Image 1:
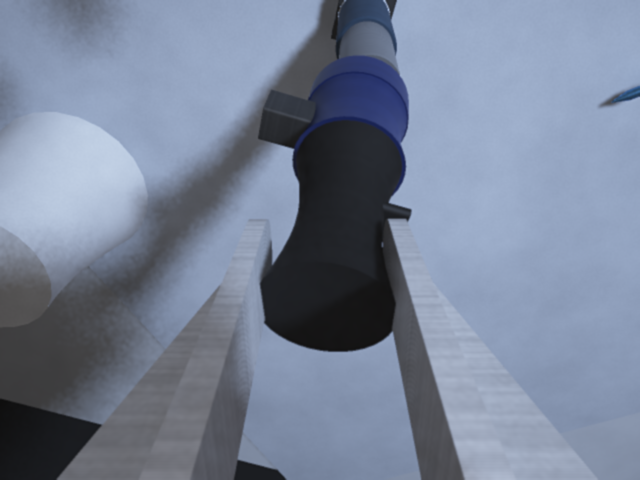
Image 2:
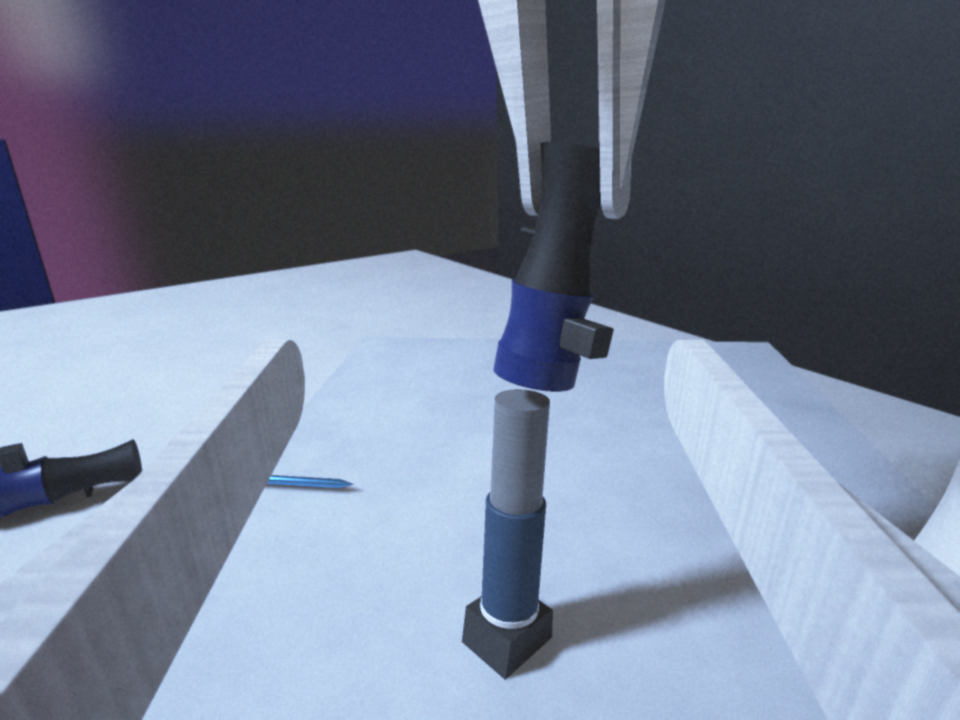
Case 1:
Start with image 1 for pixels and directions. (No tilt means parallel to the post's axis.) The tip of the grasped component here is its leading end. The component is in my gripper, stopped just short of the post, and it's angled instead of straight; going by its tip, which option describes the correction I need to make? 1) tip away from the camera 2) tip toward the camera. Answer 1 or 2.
1
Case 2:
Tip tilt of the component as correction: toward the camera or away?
As correction, the tip should be tilted 7° away from the camera.
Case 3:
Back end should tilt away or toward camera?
toward
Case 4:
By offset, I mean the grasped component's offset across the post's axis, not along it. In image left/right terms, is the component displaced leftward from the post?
Yes
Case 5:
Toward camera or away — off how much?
1.0 mm away from the camera.
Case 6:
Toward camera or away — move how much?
1.0 mm toward the camera.
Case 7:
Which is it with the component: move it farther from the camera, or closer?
Move it closer to the camera, 1.0 mm.
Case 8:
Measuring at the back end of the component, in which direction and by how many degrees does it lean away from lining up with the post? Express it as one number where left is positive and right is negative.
+5°
